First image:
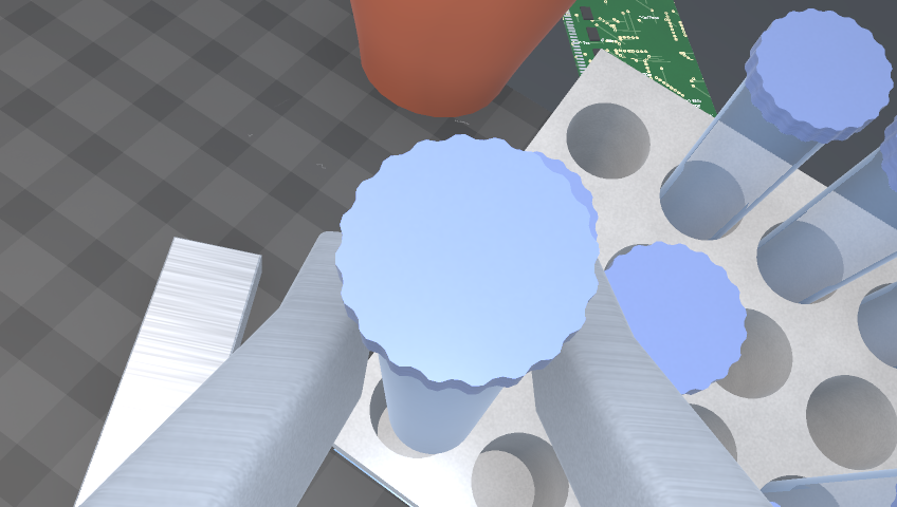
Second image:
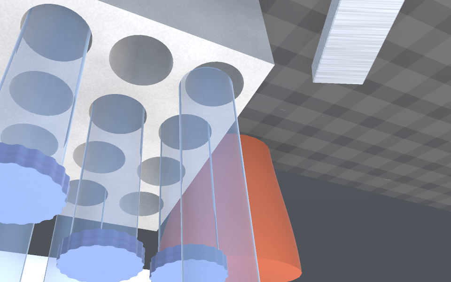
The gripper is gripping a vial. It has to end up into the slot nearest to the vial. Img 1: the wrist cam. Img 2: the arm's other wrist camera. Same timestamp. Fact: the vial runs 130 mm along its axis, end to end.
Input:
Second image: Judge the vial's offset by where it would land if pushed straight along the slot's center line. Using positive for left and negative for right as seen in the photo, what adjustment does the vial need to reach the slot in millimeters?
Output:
-4 mm

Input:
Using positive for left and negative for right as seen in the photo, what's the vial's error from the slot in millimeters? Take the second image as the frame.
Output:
+4 mm

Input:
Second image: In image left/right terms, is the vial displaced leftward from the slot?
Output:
Yes
